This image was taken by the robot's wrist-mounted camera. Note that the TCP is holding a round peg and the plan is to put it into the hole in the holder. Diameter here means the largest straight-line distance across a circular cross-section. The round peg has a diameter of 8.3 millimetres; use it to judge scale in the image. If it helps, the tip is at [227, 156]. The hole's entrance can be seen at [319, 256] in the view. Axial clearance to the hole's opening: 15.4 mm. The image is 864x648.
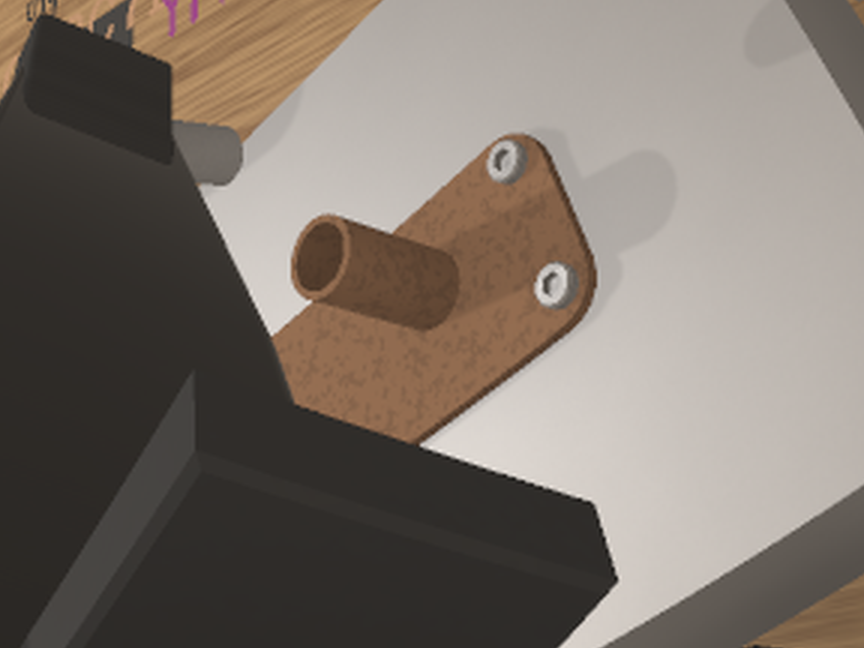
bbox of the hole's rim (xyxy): [296, 222, 344, 291]
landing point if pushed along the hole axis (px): [310, 185]
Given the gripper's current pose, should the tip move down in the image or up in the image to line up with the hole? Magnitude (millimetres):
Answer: 9.3 mm down
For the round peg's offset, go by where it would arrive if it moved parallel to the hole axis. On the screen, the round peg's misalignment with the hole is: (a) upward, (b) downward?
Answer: (a) upward
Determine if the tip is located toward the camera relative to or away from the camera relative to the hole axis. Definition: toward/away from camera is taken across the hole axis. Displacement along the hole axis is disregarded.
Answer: away
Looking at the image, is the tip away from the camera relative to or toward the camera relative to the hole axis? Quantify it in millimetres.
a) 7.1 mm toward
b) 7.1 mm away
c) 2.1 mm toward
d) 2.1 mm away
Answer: b
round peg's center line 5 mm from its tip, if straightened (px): [199, 146]
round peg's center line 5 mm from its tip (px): [199, 153]
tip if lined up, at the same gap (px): [234, 230]
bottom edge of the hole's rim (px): [308, 290]
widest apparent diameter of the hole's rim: 71 px
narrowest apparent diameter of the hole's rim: 45 px
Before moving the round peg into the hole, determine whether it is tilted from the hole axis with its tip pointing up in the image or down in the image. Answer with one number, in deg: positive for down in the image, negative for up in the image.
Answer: -10
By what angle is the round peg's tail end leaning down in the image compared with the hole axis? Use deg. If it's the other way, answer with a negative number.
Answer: 10
